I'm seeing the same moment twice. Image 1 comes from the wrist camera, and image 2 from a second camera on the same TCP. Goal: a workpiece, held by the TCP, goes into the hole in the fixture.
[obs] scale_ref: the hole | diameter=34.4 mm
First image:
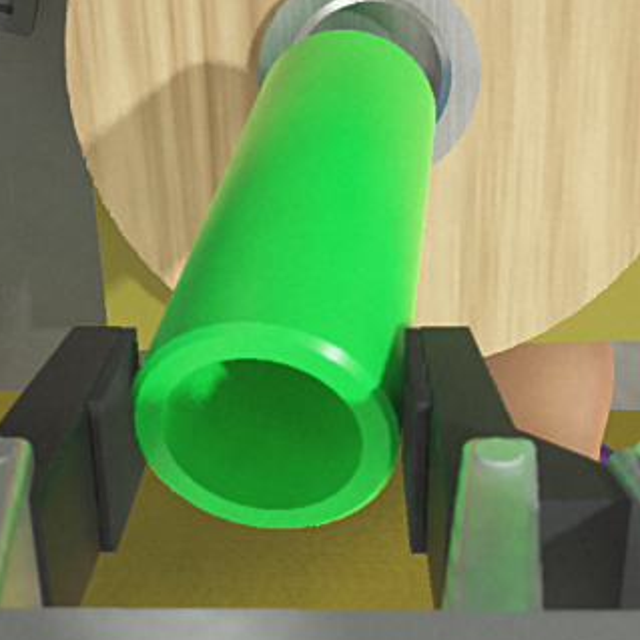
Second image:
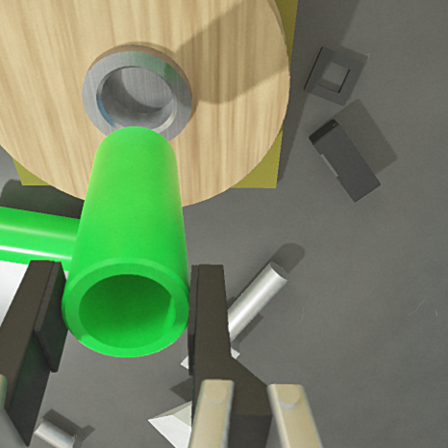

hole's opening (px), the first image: (368, 78)
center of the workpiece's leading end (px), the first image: (346, 114)
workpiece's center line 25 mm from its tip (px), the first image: (330, 177)
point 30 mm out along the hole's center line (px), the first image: (372, 100)
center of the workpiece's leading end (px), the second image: (136, 166)
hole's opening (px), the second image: (137, 103)
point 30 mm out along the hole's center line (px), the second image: (128, 141)
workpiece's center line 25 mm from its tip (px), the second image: (134, 194)
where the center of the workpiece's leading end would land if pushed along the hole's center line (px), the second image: (148, 103)
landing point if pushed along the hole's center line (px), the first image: (346, 78)
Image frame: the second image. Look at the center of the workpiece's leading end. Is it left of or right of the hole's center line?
right
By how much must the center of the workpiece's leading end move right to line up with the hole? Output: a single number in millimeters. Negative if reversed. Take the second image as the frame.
-5.1
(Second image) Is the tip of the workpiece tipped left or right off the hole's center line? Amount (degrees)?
3 degrees left
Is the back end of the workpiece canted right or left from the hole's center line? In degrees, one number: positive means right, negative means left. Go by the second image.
3
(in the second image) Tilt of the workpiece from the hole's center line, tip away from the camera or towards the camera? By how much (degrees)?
16 degrees away
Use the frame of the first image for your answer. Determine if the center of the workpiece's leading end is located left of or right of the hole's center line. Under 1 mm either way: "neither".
left
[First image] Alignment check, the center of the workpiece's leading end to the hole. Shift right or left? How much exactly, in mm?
5.2 mm right
